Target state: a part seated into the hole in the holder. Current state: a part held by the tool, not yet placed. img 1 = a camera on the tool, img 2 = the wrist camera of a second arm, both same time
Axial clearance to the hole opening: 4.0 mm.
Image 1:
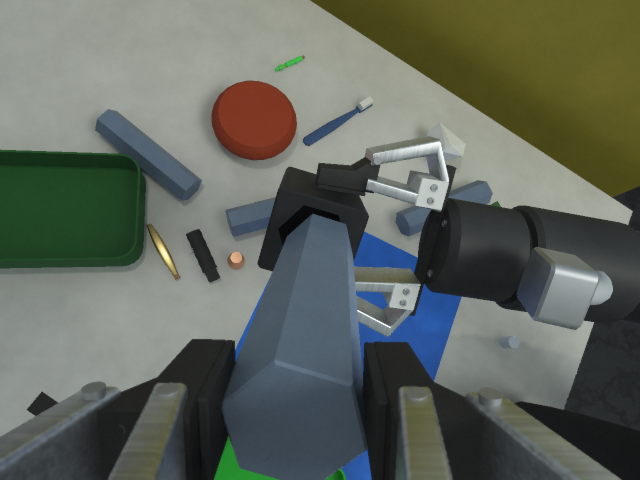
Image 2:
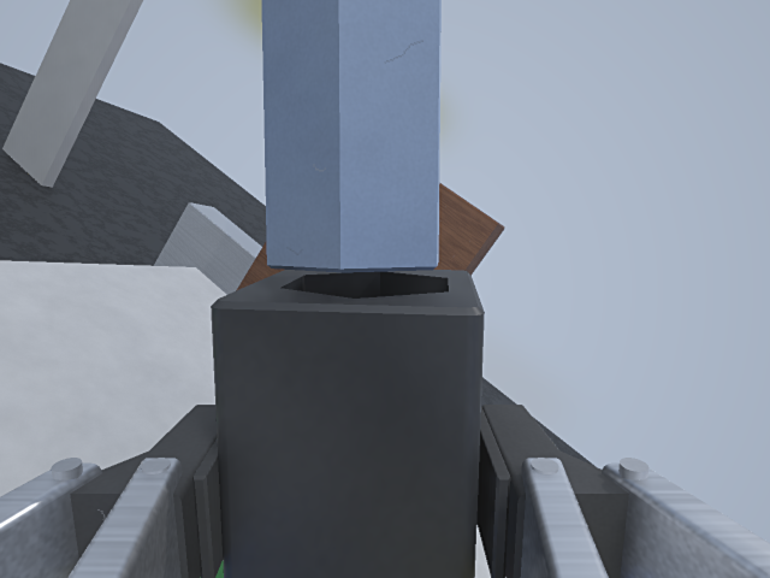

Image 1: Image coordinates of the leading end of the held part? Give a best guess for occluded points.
(320, 246)
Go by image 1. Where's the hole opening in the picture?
(312, 238)
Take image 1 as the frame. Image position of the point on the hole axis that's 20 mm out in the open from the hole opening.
(312, 250)
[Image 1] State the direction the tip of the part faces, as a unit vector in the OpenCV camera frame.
[0.04, -0.29, 0.96]
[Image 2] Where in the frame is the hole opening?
(369, 282)
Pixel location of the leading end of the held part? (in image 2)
(358, 266)
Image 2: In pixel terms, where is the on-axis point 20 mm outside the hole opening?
(369, 187)
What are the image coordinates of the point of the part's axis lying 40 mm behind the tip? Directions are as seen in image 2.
(357, 64)
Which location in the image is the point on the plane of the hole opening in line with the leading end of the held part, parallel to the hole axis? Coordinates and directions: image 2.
(358, 285)
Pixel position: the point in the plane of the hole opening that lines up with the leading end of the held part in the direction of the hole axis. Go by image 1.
(320, 243)
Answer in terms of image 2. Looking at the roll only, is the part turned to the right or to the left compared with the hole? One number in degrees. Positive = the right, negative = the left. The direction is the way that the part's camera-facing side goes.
0
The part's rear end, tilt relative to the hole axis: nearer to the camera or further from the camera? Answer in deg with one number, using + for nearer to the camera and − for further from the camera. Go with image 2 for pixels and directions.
-3
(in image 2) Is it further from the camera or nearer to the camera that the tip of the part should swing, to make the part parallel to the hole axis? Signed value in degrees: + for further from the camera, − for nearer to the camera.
3
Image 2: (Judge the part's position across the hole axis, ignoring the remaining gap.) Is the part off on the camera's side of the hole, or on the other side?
the camera's side
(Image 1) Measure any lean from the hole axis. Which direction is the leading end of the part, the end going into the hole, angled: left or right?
right
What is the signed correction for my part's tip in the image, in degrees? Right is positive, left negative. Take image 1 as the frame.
-3°
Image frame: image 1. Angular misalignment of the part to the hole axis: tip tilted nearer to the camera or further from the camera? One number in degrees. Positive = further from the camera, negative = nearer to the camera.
0
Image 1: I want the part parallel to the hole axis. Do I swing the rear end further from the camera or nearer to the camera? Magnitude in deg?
0°
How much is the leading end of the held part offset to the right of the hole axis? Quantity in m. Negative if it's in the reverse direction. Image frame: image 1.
0.004
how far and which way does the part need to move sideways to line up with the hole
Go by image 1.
4 mm left
